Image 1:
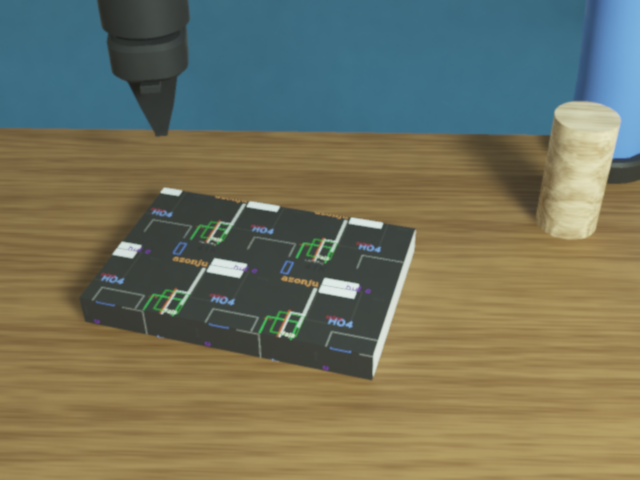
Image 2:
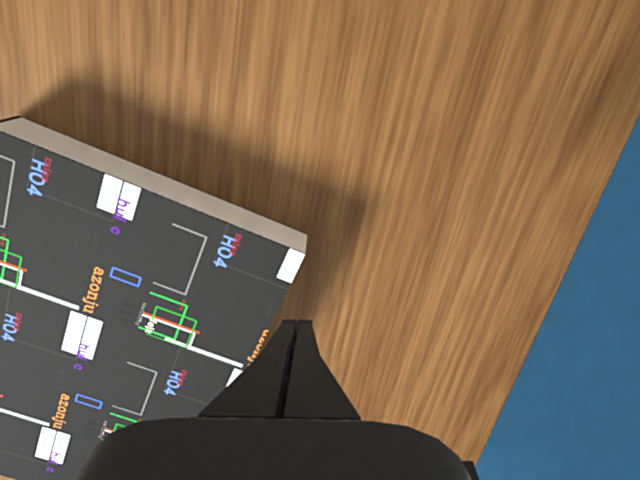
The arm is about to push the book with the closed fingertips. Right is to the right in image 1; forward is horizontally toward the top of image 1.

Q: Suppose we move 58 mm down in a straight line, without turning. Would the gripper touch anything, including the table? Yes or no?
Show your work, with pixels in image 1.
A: Path of the gripper's tip: (161, 132) to (170, 192)
Height above the table: 76 mm to 18 mm
After 54 mm, a finger hits the book at (164, 189).
Answer: Yes
